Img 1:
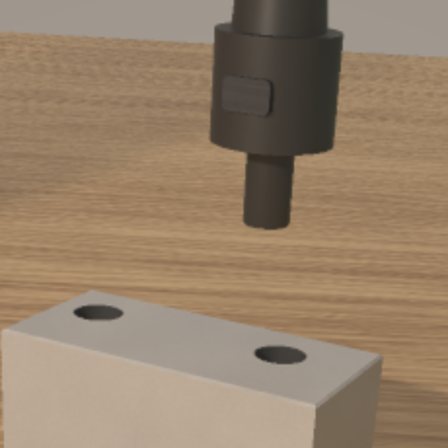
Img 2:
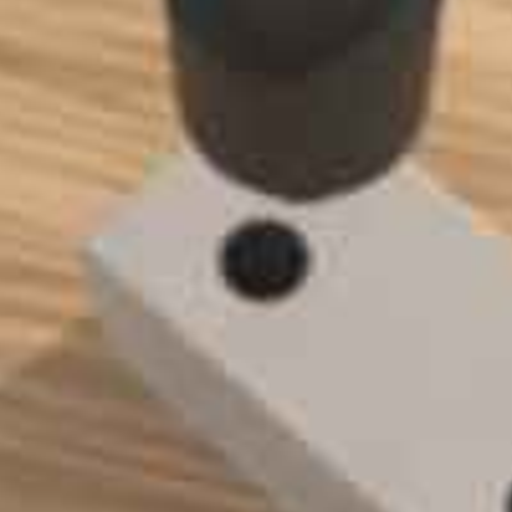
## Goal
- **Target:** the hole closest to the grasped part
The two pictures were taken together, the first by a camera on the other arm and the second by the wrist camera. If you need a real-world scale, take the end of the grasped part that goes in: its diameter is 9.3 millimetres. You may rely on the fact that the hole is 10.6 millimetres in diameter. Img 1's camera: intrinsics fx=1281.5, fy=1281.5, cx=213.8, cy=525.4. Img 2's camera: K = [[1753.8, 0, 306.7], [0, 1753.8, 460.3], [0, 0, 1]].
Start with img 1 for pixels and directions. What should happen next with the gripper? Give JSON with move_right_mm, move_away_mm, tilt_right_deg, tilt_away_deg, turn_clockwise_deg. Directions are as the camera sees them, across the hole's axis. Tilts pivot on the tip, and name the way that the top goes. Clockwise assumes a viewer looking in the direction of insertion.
{"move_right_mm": 4.9, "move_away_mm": -0.5, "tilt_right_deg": 0, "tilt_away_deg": 0, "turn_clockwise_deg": 0}
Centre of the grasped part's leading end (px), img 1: (266, 223)
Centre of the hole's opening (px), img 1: (280, 354)
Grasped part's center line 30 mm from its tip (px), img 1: (276, 62)
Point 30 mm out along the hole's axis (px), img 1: (292, 208)
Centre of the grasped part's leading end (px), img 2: (302, 166)
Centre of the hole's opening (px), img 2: (264, 260)
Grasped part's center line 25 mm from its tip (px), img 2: (303, 29)
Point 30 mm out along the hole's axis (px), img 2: (257, 130)
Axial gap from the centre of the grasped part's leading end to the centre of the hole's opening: 26 mm
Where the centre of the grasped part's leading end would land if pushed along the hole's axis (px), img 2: (302, 276)
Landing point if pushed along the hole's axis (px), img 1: (256, 352)
